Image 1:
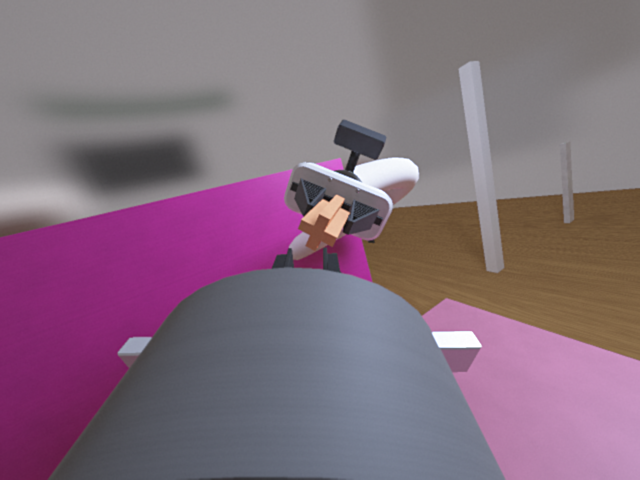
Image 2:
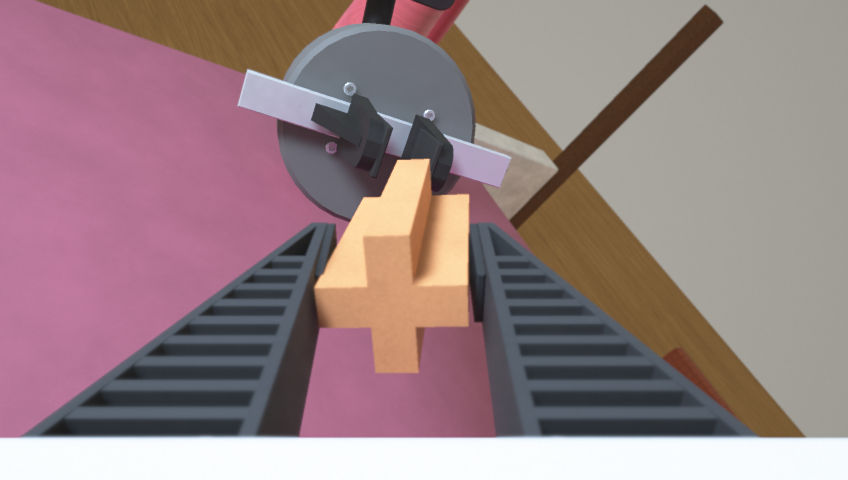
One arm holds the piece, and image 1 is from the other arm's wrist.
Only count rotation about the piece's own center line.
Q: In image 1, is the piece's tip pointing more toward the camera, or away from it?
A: Toward

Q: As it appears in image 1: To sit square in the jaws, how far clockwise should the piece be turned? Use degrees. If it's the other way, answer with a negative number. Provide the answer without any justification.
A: -3

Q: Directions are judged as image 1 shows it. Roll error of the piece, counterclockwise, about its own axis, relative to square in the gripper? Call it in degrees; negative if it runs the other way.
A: -3
